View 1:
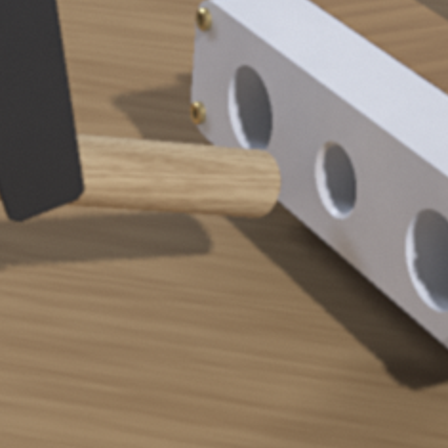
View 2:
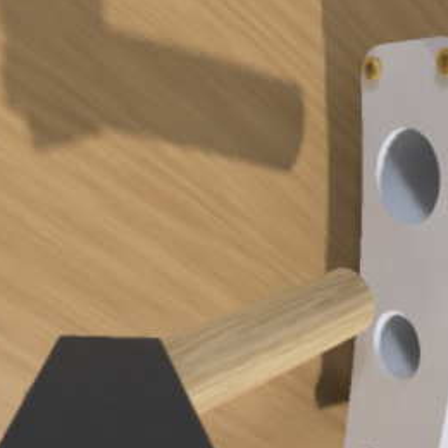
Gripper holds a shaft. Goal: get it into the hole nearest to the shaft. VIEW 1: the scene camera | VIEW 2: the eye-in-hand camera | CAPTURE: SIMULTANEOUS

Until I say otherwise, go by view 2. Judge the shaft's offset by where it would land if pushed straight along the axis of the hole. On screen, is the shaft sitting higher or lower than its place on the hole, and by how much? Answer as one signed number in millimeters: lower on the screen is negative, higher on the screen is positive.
+13.1 mm
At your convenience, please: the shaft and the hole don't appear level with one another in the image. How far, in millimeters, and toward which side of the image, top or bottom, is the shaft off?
Toward the top, 13.1 mm
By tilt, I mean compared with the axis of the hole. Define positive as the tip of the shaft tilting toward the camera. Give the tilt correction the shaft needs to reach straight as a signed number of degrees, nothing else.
13
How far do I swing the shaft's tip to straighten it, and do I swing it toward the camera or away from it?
13°, toward the camera
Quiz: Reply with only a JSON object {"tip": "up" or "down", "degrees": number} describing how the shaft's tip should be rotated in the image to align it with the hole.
{"tip": "down", "degrees": 11}
